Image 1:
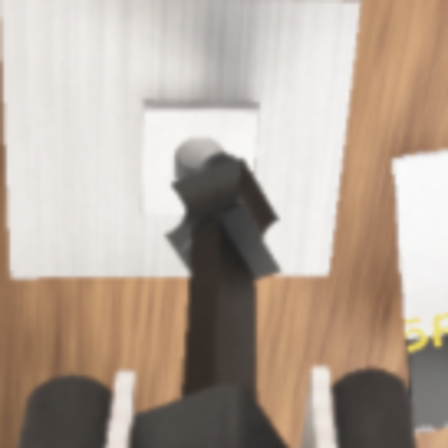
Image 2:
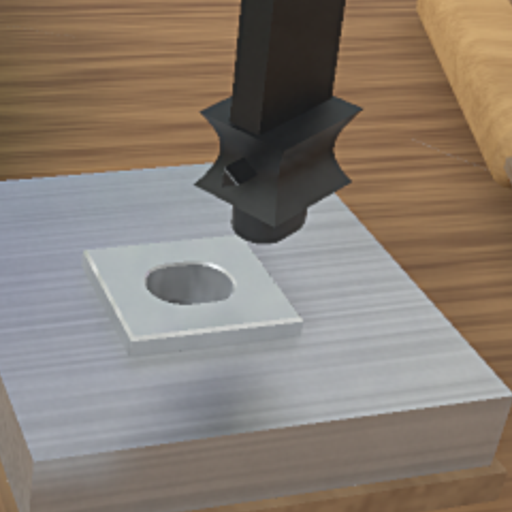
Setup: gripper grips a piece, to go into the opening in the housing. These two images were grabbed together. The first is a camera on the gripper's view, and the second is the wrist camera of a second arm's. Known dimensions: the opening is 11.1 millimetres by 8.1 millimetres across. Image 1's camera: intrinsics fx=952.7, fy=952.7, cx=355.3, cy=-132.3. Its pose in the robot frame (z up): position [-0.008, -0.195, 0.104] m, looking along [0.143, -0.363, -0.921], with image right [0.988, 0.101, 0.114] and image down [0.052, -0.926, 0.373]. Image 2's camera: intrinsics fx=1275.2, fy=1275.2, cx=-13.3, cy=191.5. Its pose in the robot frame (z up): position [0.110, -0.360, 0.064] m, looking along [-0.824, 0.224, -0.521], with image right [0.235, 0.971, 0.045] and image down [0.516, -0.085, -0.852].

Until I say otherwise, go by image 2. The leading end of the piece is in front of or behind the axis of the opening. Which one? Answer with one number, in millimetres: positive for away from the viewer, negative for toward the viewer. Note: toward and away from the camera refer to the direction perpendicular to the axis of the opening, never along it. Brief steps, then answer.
Image 2: tip at (268, 224), opening at (190, 282)
Image 1: tip at (226, 174), opening at (199, 164)
Let g be the gap along the axis, d the offset away from image 2's camera, and s the offset to the right in image 2
s ≈ 7.9 mm
In image 2 it looks 8.3 mm out along the axis: 0.82 g + 0.57 d - 0.02 s = 8.3
In image 1 it looks 4.2 mm across the axis (right is positive): -0.88 d + 0.47 s = 4.2
Solving: g = 10.7 mm, d = -0.6 mm
So: -0.6
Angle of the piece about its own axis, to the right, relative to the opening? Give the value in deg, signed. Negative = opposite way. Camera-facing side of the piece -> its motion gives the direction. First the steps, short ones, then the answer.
Across its tip, its midline runs from (246, 213) to (289, 235)
Matched to the opening, that would run from (256, 209) to (279, 239)
So it's rolled about 27° to the right
So: 27
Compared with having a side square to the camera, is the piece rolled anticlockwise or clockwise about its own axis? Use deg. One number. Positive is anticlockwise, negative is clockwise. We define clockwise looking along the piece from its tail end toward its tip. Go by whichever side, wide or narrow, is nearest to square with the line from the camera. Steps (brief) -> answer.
Across its tip, its midline runs from (246, 213) to (289, 235)
Square to the camera, that would run from (240, 221) to (296, 227)
So it's rolled about 36° clockwise
So: -36
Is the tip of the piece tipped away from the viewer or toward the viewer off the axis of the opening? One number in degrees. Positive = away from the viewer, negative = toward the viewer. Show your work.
If it were straight, the piece would be seen about 59° from end-on
It's seen about 57° from end-on
Its tail end leans 59 - 57 = 2° toward the viewer, so its tip points away from the viewer
So: 2
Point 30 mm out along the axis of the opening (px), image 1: (191, 308)
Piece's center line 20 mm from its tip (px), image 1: (223, 280)
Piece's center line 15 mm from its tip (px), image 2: (281, 112)
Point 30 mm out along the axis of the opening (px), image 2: (224, 63)
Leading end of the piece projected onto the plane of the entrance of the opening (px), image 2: (254, 296)
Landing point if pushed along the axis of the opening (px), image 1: (226, 131)
